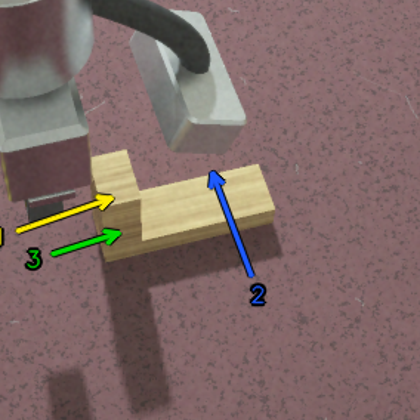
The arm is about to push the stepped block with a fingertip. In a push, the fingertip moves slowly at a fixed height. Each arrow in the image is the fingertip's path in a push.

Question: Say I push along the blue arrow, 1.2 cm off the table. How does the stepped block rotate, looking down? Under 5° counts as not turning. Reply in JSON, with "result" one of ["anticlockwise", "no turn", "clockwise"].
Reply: {"result": "anticlockwise"}
